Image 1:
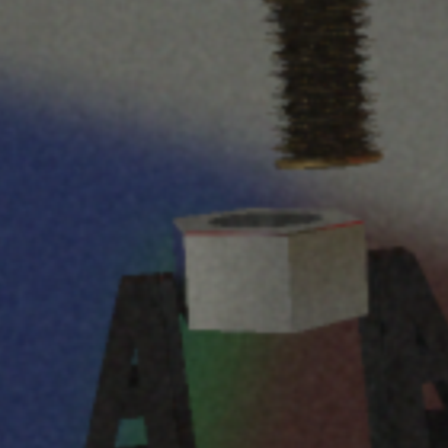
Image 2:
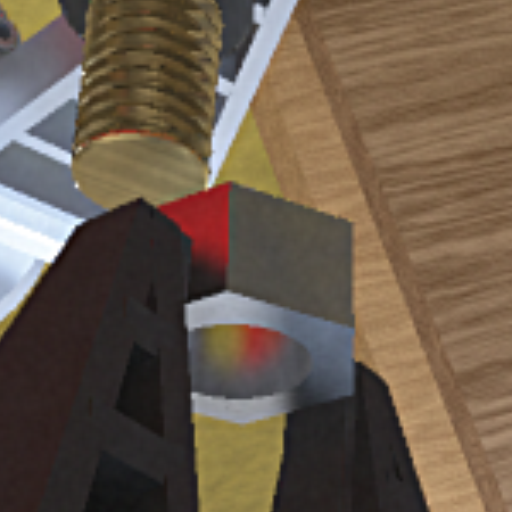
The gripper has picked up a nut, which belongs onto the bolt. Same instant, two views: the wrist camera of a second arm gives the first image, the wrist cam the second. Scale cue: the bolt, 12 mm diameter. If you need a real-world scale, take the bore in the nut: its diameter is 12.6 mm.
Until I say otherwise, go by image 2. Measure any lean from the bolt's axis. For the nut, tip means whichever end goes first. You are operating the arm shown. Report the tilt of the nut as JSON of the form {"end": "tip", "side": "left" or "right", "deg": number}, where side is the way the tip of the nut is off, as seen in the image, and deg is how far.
{"end": "tip", "side": "left", "deg": 2}

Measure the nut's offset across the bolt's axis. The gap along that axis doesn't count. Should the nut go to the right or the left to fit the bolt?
It should go to the left.

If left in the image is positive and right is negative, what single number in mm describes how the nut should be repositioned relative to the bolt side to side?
+8.5 mm

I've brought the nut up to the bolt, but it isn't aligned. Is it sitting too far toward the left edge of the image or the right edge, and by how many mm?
The right edge, 8.5 mm

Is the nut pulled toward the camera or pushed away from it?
pushed
